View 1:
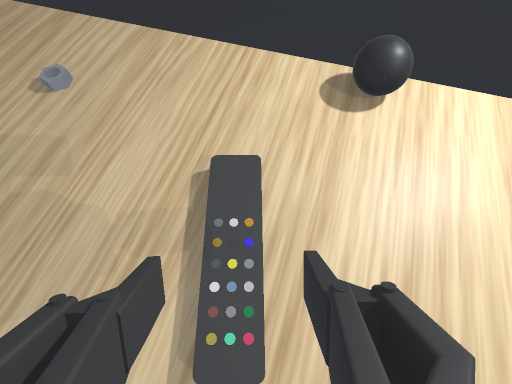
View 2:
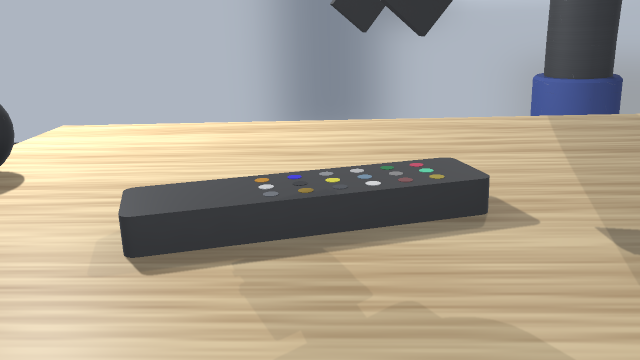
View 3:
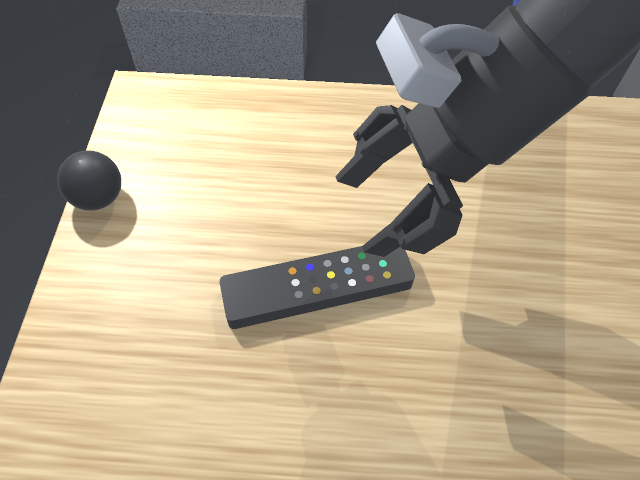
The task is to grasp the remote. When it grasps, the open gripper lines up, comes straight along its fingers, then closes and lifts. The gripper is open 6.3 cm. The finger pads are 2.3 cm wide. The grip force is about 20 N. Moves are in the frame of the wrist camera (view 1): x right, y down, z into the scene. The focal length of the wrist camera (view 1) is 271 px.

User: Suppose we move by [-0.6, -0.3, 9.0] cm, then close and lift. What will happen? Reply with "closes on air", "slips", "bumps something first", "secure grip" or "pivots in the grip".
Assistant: secure grip
